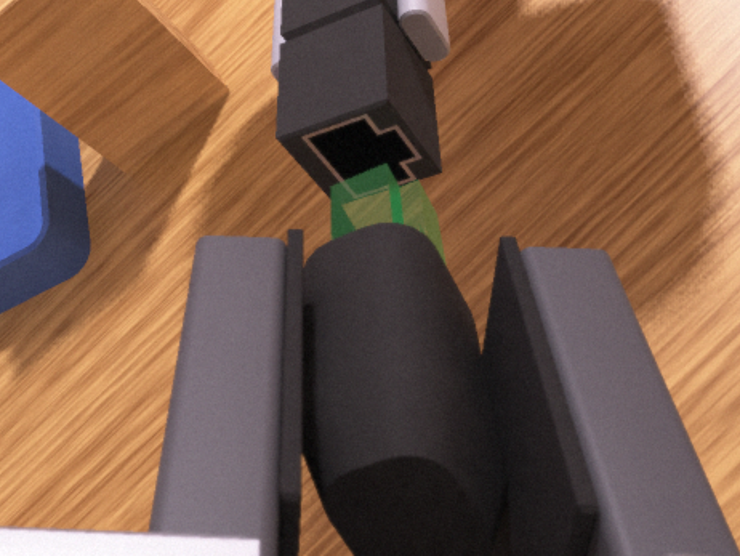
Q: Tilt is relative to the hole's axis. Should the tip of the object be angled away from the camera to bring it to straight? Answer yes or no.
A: no
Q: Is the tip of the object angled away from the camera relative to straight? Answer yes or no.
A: yes
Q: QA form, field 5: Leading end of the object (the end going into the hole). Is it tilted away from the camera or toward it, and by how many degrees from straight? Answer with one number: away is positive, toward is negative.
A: 21°
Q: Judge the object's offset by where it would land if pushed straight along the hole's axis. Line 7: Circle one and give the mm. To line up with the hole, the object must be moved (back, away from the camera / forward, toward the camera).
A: Back, away from the camera, 1.7 mm
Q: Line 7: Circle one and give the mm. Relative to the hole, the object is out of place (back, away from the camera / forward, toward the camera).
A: Forward, toward the camera, 1.7 mm
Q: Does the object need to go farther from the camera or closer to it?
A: Farther from the camera, by 1.7 mm.
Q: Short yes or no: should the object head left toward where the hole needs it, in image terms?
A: Yes
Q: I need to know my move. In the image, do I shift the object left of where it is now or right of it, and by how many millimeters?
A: Left of it, 2.1 mm
